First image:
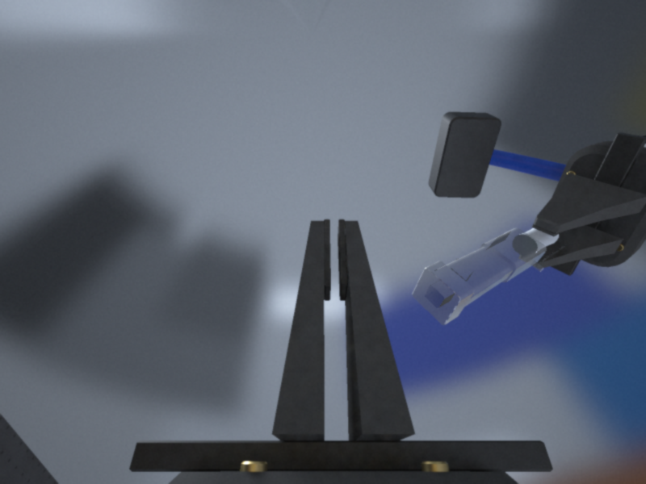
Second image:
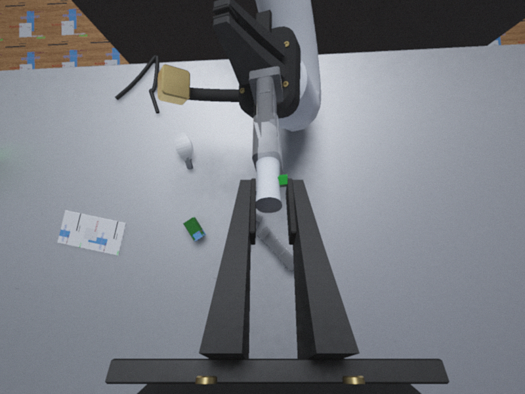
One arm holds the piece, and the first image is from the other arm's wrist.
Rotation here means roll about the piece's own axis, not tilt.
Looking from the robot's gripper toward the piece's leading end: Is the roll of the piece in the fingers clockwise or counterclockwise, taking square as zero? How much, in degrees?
Counterclockwise, 11°

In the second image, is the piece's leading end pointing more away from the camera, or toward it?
Away

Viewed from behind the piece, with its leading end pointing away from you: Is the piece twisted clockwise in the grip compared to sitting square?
No
